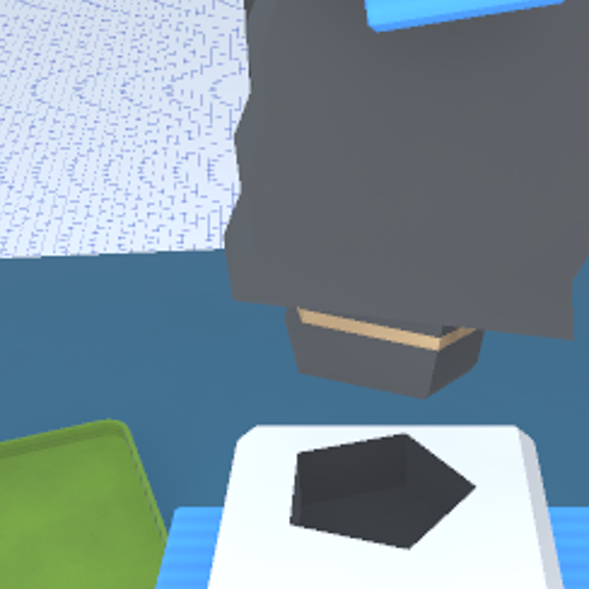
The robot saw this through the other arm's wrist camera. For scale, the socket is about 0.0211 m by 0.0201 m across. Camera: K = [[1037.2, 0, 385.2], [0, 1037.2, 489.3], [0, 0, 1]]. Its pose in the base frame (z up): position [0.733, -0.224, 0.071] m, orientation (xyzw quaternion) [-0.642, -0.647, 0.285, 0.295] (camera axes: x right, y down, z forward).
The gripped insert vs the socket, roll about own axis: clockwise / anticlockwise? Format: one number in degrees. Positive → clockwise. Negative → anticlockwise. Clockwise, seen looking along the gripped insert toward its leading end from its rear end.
-9

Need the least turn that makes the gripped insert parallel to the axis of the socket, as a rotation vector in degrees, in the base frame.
[10, 11, 1]

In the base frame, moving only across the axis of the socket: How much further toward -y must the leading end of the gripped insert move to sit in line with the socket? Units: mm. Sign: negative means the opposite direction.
-0.1

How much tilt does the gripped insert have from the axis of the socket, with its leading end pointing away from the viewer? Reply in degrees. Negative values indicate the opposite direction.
-11

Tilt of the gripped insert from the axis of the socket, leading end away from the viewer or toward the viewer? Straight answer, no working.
toward

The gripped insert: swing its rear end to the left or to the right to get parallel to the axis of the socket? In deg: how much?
left, 10 degrees

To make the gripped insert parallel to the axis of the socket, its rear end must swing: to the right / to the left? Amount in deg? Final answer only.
left, 10 degrees

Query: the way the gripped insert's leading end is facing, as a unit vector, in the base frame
[0.27, -0.16, -0.95]
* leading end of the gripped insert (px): [374, 360]
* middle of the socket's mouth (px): [375, 487]
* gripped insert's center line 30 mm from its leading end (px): [431, 37]
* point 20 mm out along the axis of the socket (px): [374, 323]
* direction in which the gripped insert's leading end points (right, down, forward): [-0.17, 0.89, 0.43]
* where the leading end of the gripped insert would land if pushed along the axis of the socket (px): [375, 487]
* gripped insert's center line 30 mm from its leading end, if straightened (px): [371, 43]
